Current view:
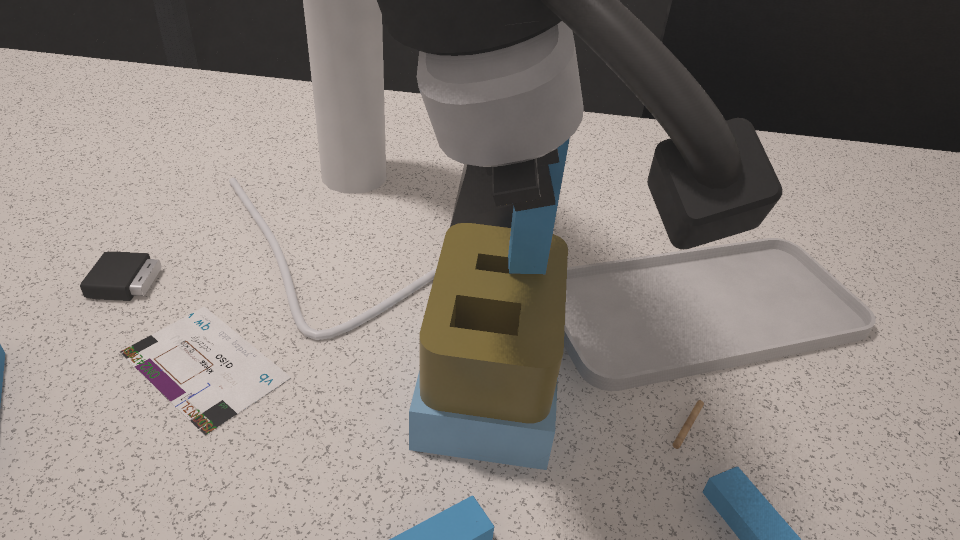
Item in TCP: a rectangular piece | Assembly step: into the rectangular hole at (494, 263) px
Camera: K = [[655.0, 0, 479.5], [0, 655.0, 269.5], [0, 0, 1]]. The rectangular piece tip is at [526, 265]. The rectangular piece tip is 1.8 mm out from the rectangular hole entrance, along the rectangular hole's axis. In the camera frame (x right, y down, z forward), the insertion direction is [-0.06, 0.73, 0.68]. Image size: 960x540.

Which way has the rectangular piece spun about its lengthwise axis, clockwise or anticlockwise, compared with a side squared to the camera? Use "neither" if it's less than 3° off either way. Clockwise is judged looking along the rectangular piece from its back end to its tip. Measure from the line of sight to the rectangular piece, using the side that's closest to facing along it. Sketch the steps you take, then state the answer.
Across its tip, its midline runs from [509, 264] to [543, 265]
Square to the camera, that would run from [509, 262] to [543, 267]
So it's rolled about 9° anticlockwise
=> Anticlockwise
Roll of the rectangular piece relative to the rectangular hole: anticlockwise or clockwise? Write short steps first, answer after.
Across its tip, its midline runs from [509, 264] to [543, 265]
Matched to the rectangular hole, that would run from [509, 263] to [543, 267]
So it's rolled about 8° anticlockwise
=> Anticlockwise
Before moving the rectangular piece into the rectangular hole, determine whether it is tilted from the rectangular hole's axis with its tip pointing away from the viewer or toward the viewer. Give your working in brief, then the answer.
If it were straight, the rectangular piece would be seen about 48° from end-on
It's seen about 42° from end-on
Its back end leans 48 - 42 = 6° toward the viewer, so its tip points away from the viewer
=> Away
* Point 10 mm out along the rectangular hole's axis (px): [496, 248]
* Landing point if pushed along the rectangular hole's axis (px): [526, 267]
